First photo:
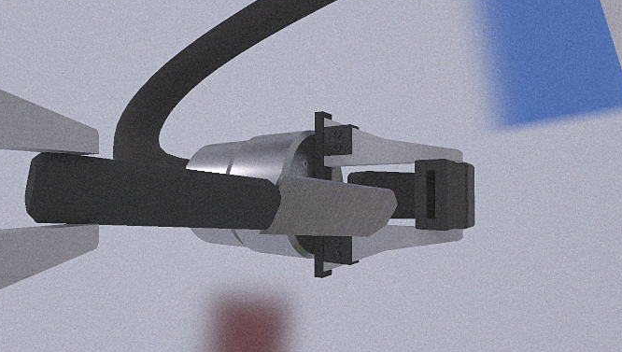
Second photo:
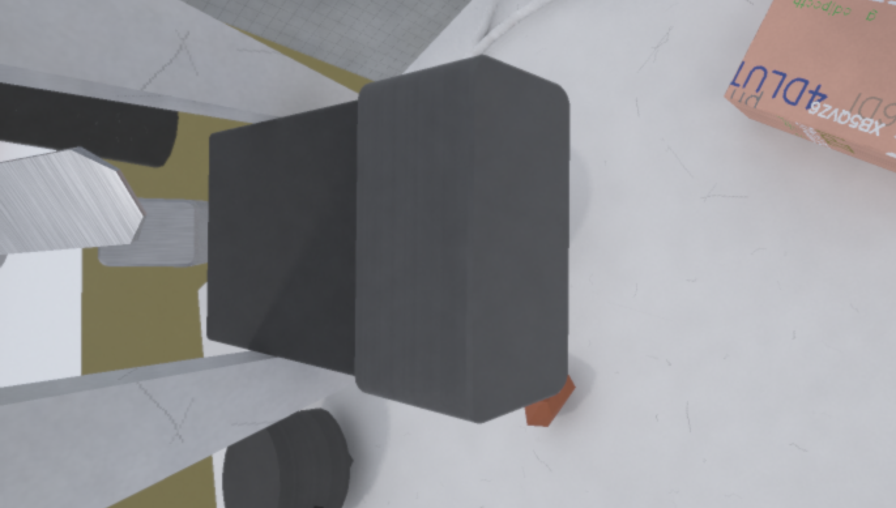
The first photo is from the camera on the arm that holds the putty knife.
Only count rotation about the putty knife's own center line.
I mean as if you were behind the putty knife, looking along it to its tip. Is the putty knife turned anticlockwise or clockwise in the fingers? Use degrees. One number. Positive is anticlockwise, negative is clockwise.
-29
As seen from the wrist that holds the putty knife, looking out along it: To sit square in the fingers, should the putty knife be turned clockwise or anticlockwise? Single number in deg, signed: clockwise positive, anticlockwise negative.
-29
